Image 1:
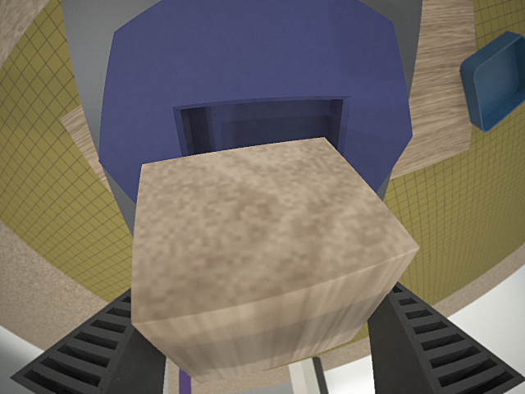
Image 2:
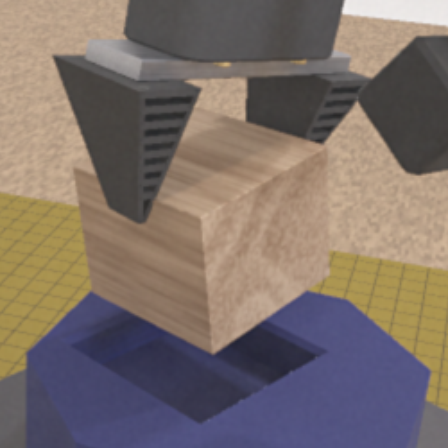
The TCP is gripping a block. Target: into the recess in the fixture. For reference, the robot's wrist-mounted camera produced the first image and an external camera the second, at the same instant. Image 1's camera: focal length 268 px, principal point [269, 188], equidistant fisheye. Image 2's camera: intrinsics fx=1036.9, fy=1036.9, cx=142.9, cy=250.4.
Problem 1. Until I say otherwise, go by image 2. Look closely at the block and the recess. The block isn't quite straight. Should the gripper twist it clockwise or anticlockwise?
anticlockwise

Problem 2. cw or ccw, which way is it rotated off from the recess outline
cw

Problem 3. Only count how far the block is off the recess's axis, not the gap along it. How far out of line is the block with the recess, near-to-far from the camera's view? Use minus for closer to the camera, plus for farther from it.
+11.6 mm

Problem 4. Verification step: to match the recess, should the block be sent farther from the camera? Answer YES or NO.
NO

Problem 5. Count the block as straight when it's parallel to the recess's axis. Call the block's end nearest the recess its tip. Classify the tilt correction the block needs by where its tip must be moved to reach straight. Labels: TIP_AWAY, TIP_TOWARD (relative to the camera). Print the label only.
TIP_TOWARD

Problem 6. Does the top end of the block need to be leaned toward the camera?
No

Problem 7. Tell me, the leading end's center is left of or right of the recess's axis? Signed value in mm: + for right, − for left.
+3.2

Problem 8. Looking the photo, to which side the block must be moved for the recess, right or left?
Left

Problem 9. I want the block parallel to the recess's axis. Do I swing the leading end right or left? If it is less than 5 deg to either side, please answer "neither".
left

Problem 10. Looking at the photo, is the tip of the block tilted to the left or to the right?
To the right.

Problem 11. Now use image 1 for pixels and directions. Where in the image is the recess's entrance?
[266, 174]

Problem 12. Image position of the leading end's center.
[241, 216]

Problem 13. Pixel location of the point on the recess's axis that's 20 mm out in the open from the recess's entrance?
[274, 209]

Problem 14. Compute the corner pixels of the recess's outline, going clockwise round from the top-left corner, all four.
[179, 111], [345, 101], [328, 220], [204, 233]

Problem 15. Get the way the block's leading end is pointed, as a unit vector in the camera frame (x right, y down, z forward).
[-0.30, -0.61, 0.73]

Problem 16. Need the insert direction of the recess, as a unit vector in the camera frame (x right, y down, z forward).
[-0.14, -0.60, 0.79]

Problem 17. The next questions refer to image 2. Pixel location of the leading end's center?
[209, 284]

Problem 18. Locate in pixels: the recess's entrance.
[194, 345]

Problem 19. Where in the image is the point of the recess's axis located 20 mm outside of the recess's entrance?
[199, 290]

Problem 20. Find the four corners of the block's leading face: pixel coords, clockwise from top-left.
[92, 292], [207, 226], [329, 275], [212, 355]

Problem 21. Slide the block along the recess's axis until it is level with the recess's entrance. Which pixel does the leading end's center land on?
[205, 328]

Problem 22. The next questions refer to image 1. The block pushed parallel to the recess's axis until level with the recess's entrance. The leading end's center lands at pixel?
[239, 187]
